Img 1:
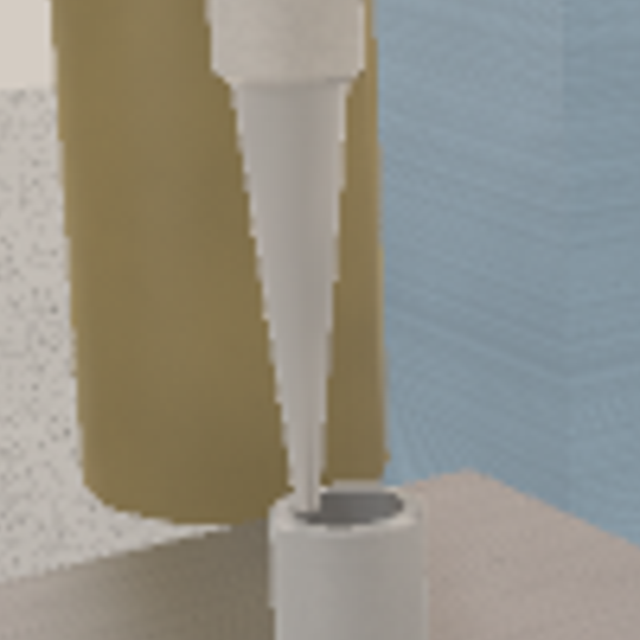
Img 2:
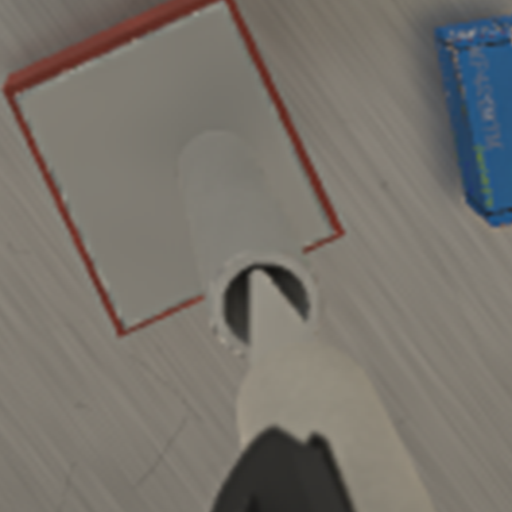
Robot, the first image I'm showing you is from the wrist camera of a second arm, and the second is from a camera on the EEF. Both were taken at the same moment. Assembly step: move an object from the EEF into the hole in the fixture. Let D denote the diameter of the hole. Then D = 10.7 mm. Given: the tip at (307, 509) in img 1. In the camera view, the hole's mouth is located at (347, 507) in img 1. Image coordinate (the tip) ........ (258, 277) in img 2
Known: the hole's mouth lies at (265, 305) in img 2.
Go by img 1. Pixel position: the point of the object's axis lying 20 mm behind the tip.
(299, 303)
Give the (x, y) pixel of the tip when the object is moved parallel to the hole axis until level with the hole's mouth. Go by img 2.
(258, 277)
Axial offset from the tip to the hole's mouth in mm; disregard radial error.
0 mm
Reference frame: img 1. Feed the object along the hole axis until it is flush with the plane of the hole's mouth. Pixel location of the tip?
(307, 511)
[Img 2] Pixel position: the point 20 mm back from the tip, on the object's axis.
(278, 332)
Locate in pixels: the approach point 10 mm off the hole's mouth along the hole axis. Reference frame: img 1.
(343, 406)
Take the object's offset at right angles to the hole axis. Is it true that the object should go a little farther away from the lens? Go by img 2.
Yes
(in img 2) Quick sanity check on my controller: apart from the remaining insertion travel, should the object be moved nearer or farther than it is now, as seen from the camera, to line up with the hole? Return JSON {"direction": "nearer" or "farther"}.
{"direction": "farther"}
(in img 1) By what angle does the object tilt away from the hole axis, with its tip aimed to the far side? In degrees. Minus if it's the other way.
0.0
